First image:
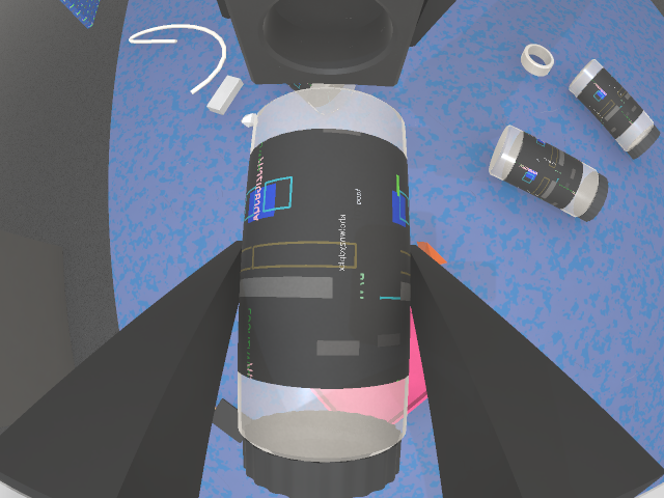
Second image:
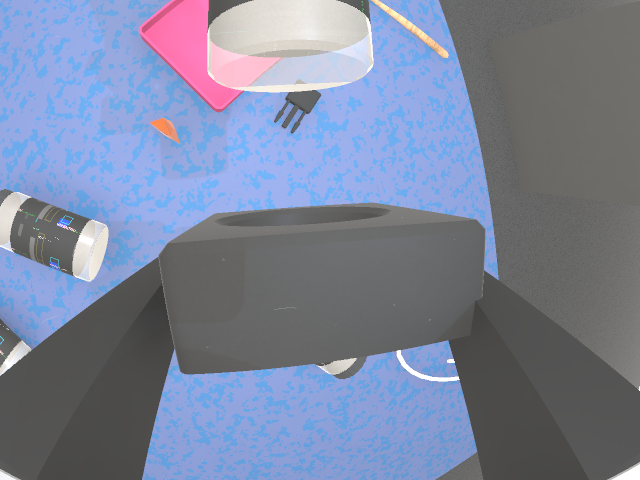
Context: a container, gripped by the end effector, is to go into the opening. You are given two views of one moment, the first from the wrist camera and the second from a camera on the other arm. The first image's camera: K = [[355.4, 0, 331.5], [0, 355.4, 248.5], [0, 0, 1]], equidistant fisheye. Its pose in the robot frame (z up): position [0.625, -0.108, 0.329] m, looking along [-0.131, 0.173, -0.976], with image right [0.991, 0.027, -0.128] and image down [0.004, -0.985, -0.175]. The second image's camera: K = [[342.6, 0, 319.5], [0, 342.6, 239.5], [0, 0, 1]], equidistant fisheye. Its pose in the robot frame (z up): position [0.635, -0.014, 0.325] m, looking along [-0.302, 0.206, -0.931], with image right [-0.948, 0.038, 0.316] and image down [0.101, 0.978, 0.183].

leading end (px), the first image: (329, 127)
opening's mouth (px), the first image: (327, 36)
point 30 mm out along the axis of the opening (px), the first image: (325, 94)
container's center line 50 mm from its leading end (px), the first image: (325, 269)
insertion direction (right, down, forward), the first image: [0.02, -0.99, 0.13]
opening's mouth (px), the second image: (302, 214)
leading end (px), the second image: (290, 75)
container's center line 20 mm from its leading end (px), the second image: (288, 20)
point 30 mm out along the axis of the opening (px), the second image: (297, 122)
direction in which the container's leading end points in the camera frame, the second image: [0.04, 0.98, 0.20]
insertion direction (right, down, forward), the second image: [0.05, 0.99, 0.16]
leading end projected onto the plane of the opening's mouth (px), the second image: (298, 215)
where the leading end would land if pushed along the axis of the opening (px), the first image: (332, 32)
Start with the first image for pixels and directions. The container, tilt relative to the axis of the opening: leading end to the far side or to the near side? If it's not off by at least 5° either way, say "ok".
ok
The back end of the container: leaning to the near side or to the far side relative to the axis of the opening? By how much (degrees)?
near side, 2°
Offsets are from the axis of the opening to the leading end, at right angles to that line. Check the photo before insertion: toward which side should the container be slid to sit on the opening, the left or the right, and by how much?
The left, 2 mm
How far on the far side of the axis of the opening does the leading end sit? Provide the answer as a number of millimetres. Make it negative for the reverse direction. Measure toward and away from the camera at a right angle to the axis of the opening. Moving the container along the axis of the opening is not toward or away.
-3
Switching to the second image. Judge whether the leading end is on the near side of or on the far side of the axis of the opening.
near side
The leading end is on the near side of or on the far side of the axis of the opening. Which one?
near side
